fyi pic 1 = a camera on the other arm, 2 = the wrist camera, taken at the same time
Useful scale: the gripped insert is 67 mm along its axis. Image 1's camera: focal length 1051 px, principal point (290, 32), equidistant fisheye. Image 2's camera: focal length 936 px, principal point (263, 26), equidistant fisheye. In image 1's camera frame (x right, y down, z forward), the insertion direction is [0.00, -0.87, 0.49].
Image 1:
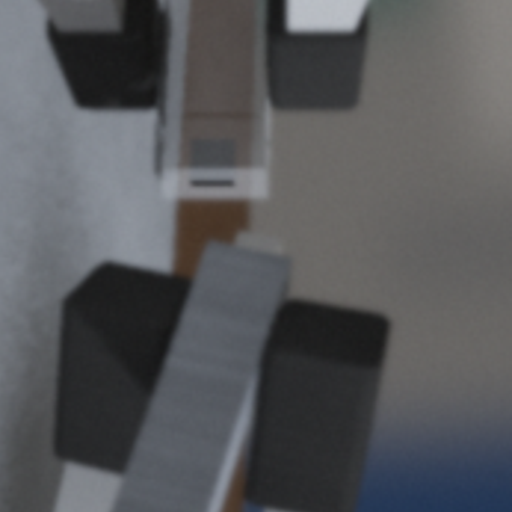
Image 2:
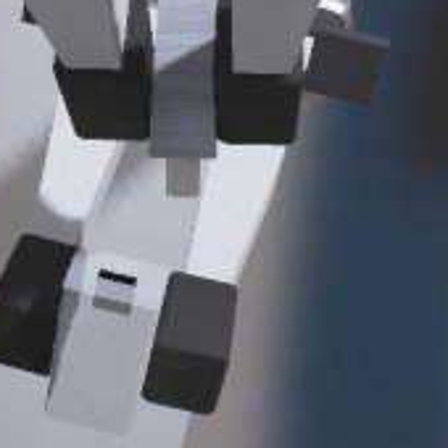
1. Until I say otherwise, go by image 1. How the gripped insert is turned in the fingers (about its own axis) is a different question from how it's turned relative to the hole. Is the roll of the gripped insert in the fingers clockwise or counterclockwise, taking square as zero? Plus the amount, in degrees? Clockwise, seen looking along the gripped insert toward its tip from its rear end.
Unclear from this view: probably between 25 degrees clockwise and 5 degrees counterclockwise. I'd look again from closer, or from another side.
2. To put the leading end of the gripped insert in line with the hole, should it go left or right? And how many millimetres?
5 mm left
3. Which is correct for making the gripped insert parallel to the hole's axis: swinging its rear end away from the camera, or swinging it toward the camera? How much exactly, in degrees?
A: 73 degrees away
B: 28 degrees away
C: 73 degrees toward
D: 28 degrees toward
B
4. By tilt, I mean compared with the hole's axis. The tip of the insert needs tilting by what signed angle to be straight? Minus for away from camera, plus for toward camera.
+28°
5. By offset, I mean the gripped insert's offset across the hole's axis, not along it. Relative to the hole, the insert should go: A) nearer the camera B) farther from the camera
B
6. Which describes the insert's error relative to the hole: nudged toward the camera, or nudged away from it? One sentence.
It's nudged toward the camera.
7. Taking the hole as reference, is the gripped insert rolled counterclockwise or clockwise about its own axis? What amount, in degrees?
Unclear from this view: probably between 5 degrees clockwise and 24 degrees counterclockwise. A closer look or another angle would help.
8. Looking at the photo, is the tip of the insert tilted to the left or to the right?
To the right.
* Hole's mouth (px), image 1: (212, 183)
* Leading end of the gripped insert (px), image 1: (260, 239)
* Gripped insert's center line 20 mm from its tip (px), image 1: (208, 390)
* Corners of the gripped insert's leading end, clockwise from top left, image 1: (239, 230), (281, 238), (280, 247), (238, 239)
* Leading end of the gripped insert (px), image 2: (182, 197)
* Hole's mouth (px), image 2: (117, 277)
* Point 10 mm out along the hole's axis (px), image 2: (130, 213)
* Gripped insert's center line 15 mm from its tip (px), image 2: (185, 81)
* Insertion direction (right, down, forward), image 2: [-0.23, 0.91, 0.35]
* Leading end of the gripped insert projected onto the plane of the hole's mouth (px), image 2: (169, 252)
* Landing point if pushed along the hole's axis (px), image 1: (261, 156)
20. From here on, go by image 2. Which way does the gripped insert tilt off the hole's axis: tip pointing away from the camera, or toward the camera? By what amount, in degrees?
29 degrees toward
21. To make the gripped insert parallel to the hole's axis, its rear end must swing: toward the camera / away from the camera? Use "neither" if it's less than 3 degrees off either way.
Toward
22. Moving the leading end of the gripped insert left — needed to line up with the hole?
Yes
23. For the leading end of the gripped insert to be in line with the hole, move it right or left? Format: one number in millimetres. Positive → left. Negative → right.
6
